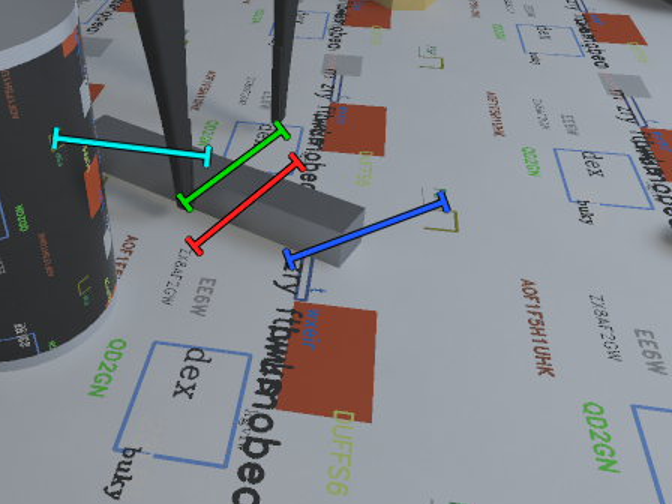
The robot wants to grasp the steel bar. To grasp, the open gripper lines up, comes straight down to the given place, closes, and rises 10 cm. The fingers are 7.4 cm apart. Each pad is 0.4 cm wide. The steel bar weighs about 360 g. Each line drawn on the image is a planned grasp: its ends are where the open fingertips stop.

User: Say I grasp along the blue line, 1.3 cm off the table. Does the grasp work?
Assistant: No
